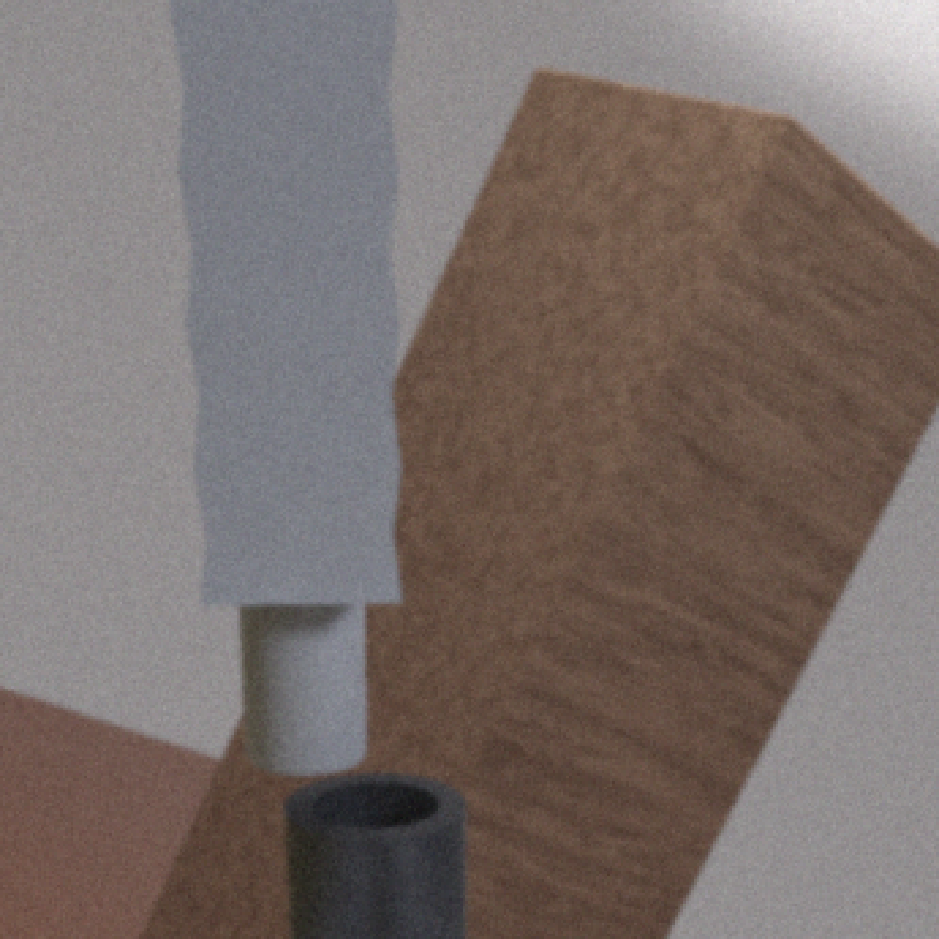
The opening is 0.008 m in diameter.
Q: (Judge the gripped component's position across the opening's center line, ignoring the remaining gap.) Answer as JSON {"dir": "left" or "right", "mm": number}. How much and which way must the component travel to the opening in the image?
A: {"dir": "right", "mm": 4.2}
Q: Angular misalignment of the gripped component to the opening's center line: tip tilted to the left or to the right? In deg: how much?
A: 0.5° left
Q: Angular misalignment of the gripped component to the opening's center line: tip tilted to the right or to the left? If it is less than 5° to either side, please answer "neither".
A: neither
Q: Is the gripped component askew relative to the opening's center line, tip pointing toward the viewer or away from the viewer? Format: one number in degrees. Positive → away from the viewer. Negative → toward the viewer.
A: -1.3
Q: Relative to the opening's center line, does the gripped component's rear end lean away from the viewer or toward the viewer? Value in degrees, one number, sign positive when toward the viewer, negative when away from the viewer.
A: -1.3
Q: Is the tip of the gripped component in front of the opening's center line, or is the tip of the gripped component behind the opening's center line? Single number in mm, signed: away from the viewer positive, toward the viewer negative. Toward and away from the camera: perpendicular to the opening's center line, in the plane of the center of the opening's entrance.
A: +1.7
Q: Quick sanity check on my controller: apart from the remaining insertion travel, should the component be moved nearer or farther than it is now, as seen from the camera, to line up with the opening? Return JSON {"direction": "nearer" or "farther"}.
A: {"direction": "nearer"}
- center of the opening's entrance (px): (375, 804)
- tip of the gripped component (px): (306, 756)
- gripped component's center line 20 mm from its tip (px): (296, 425)
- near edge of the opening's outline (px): (377, 828)
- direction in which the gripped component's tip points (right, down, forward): [-0.01, 0.91, 0.40]
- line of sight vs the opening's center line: 68.8°
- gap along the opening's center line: 2.6 mm
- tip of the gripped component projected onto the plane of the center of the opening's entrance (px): (307, 796)
